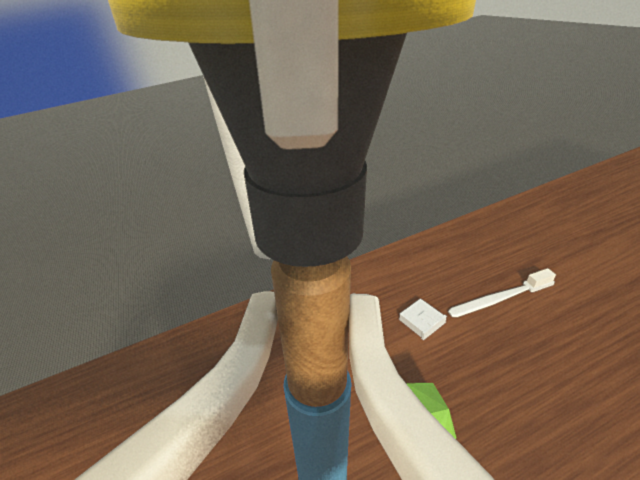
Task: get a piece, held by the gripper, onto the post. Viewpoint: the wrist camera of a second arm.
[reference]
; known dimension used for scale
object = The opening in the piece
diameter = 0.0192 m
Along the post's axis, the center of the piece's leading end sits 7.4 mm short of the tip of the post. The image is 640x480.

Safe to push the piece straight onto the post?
Yes. It's lined up and straight, so guide it straight on.
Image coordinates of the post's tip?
(310, 259)
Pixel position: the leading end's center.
(309, 232)
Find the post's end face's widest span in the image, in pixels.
63 px
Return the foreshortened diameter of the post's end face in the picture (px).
40 px
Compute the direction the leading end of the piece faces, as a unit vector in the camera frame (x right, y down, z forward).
[0.03, 0.79, 0.62]
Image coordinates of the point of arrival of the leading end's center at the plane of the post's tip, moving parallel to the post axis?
(310, 259)
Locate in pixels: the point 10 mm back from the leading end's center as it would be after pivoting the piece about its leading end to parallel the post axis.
(306, 189)
